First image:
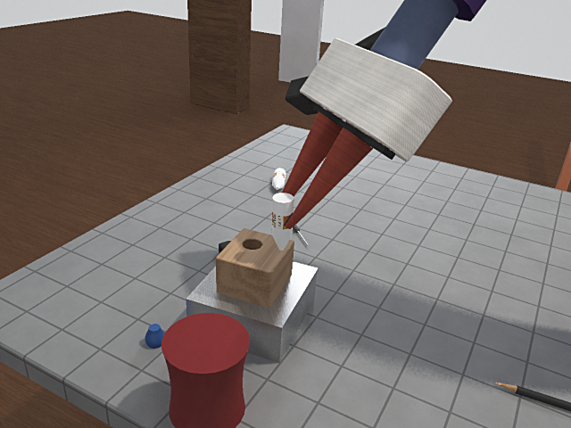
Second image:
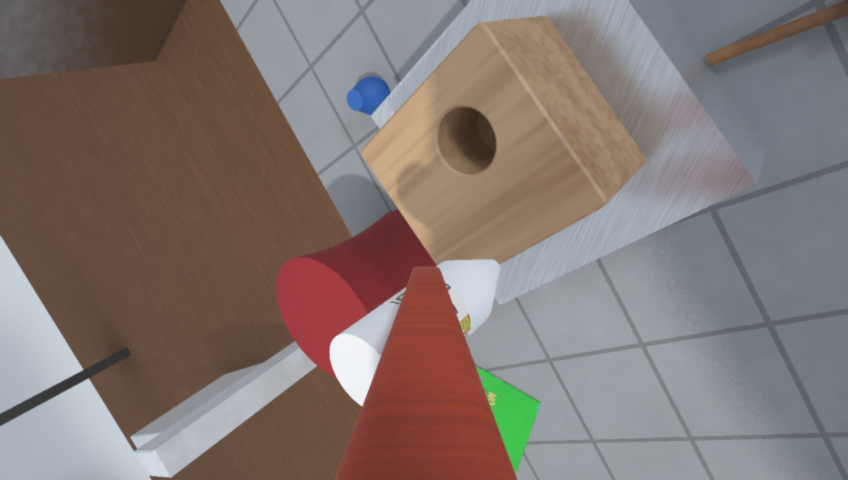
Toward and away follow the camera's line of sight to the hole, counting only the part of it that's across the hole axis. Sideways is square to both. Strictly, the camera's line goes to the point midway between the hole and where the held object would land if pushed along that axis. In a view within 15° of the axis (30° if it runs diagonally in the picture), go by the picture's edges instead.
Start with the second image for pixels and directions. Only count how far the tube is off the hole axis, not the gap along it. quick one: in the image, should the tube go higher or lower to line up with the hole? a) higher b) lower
a
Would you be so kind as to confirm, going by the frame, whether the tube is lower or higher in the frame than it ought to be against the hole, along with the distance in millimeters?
Lower, 35.9 mm
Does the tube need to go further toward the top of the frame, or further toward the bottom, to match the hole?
Further toward the top
